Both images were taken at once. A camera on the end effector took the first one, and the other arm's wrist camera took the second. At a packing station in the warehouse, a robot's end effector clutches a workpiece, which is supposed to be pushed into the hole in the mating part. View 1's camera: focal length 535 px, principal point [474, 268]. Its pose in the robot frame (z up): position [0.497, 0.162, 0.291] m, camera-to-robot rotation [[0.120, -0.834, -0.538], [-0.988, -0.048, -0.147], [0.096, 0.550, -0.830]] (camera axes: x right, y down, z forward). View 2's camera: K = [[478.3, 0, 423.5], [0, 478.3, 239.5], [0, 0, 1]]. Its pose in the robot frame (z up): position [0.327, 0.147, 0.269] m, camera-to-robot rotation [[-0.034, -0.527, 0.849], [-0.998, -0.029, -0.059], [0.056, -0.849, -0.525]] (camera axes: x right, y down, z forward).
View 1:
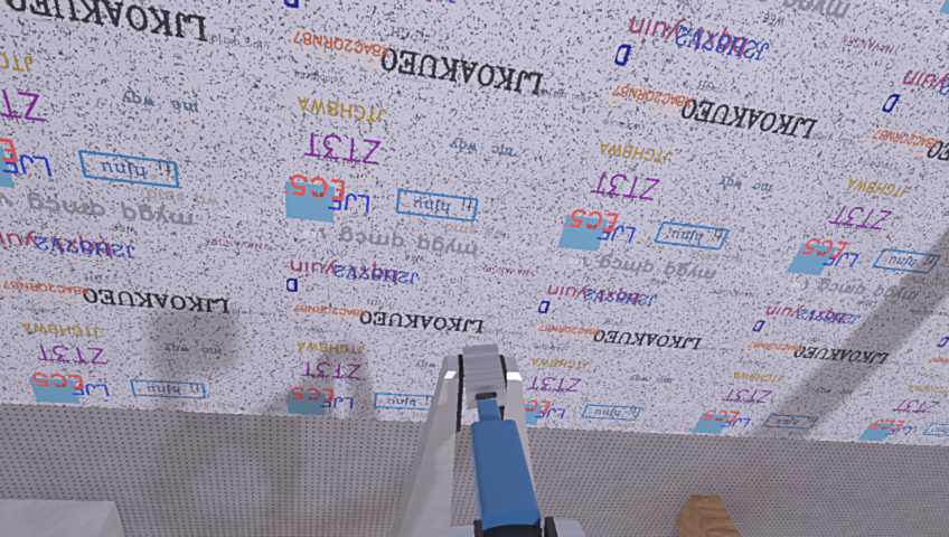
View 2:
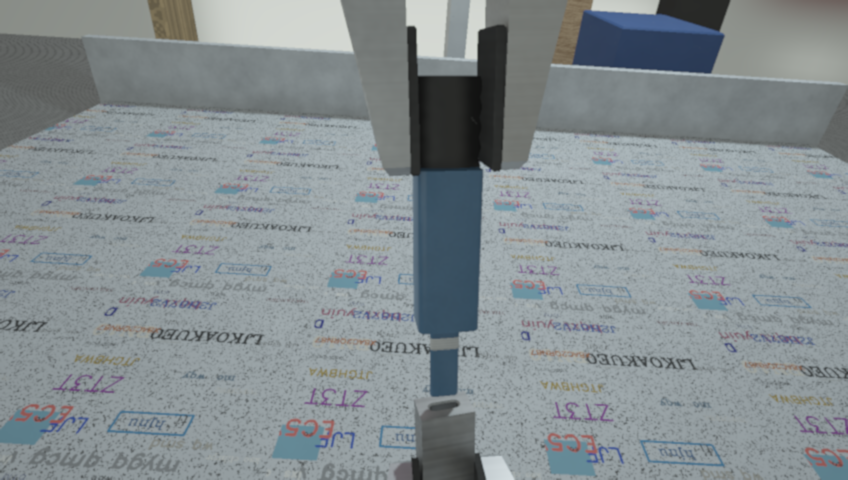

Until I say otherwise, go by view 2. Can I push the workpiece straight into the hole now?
Not yet. Roll the workpiece 4.6 deg counterclockwise, as seen from its rear end. Then push it straight in.
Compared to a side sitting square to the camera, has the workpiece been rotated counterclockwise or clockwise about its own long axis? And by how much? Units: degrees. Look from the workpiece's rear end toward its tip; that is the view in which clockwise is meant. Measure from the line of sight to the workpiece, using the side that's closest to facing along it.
Counterclockwise, 11.3 deg
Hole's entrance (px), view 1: [486, 396]
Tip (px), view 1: [486, 401]
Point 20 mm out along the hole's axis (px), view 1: [492, 443]
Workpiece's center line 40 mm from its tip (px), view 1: [507, 514]
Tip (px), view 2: [443, 393]
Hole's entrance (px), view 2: [444, 405]
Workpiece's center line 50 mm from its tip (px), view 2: [447, 134]
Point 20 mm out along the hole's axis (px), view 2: [443, 314]
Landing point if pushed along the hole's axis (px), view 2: [443, 405]
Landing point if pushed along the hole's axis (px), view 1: [486, 396]
